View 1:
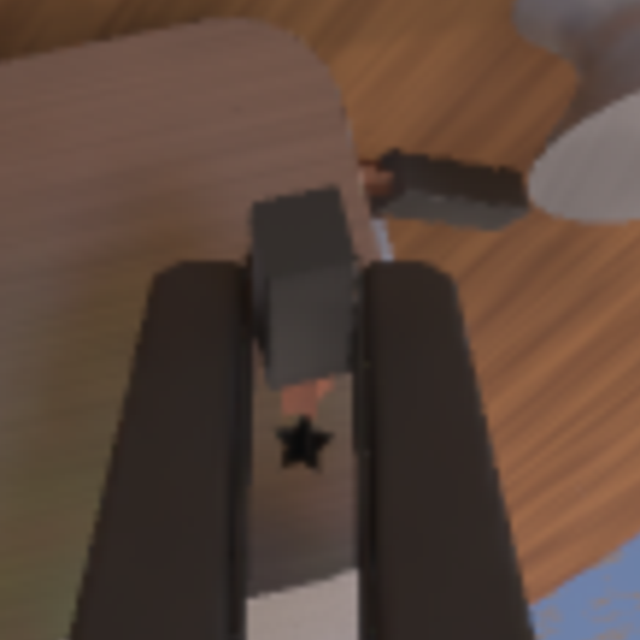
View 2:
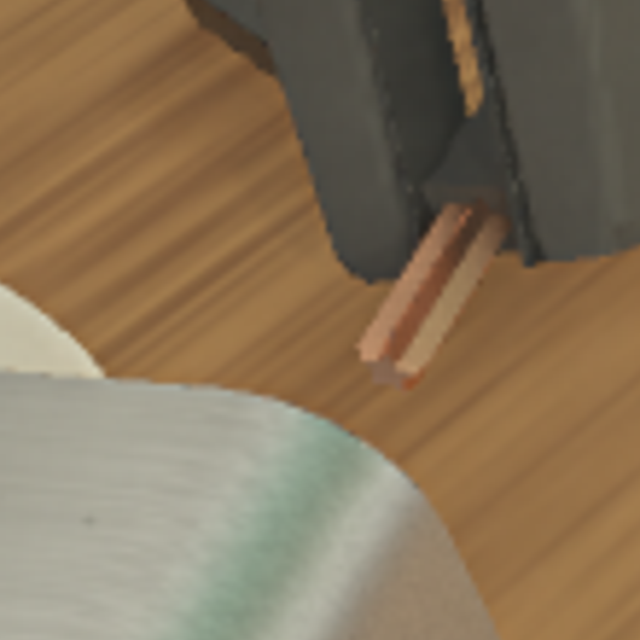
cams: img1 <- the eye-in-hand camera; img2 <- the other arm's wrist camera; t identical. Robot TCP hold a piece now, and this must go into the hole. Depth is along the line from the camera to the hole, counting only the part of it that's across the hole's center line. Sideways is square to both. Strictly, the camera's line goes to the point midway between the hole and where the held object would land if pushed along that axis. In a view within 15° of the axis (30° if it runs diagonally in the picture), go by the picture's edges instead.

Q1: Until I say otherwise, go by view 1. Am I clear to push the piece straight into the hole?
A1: Yes. It's lined up and straight, so slide it straight in.
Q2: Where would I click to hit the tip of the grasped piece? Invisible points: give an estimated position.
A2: (302, 399)
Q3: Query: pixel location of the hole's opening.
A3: (302, 443)
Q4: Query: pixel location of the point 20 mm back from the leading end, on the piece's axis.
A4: (302, 310)
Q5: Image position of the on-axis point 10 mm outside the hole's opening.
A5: (302, 404)
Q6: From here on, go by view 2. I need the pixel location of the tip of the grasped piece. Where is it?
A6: (386, 373)
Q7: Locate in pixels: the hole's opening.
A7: (297, 518)
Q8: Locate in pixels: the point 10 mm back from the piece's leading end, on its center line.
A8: (459, 255)
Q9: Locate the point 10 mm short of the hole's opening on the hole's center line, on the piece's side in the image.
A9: (376, 390)
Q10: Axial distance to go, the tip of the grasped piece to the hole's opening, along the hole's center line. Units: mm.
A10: 11.4 mm
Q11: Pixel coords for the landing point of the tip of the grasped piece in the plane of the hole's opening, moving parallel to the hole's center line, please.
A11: (296, 517)
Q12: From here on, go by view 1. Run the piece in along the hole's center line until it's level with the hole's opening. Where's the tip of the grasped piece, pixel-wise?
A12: (302, 443)
